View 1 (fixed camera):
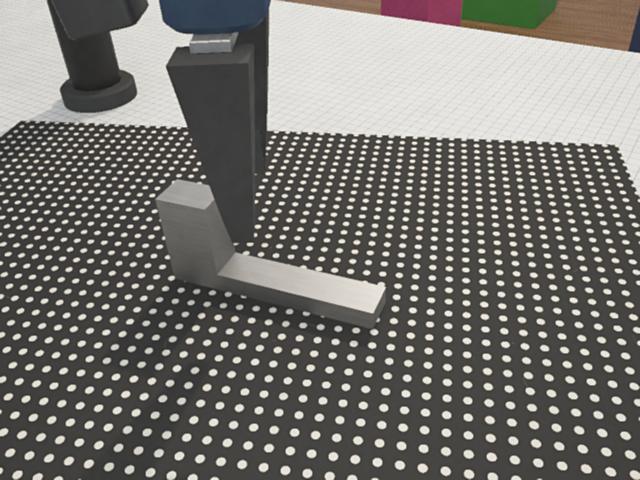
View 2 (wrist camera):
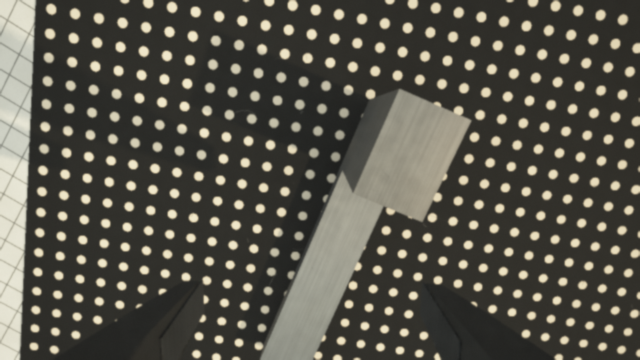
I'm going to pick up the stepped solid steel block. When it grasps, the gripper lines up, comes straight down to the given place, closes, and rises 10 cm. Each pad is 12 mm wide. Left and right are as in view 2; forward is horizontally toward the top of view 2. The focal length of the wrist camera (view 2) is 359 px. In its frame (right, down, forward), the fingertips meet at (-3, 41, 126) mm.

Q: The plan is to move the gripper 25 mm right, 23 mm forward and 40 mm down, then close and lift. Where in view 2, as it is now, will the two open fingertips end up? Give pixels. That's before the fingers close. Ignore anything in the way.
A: (284, 203) and (453, 205)

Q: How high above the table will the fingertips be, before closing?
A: 46 mm

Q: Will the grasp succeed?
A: No.

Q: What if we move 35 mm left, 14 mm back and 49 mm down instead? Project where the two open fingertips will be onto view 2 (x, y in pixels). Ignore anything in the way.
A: (165, 273) and (320, 275)

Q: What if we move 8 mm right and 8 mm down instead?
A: (232, 285) and (436, 288)

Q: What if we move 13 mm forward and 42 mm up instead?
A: (144, 332) and (474, 336)
